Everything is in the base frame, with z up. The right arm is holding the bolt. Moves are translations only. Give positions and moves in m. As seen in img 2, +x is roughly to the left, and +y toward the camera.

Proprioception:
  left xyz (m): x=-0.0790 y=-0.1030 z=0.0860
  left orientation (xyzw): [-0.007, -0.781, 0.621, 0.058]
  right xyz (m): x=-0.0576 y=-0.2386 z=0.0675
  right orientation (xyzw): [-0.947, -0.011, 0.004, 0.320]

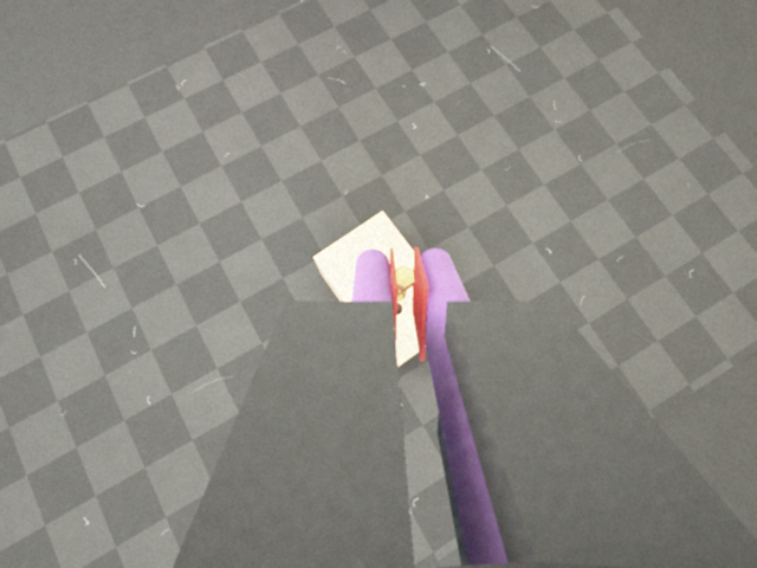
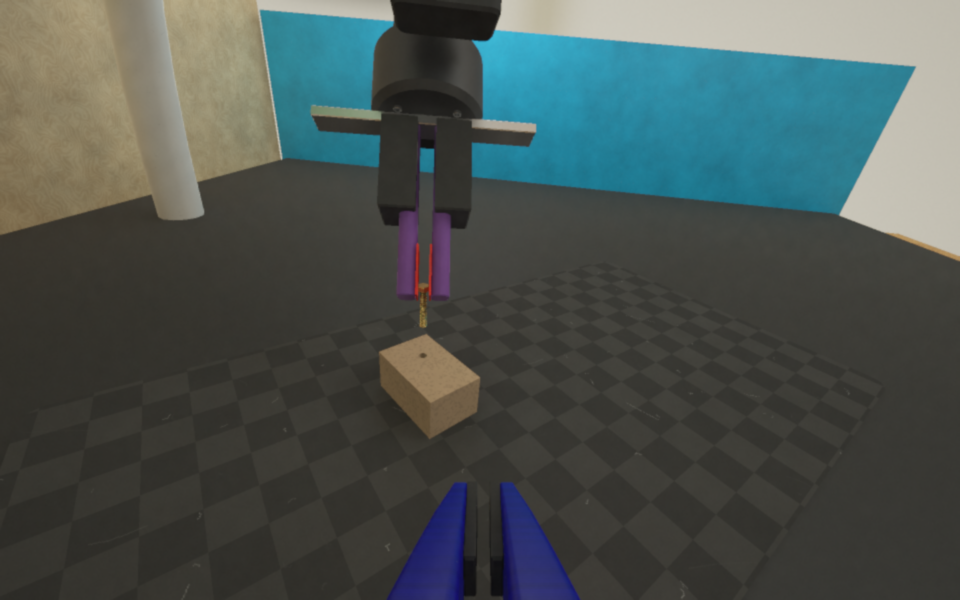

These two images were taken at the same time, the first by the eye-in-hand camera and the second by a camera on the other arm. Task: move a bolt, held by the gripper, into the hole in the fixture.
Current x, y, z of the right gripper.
x=-0.0576 y=-0.2386 z=0.0675
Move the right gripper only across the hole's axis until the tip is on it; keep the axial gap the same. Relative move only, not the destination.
x=0.0000 y=-0.0003 z=0.0000
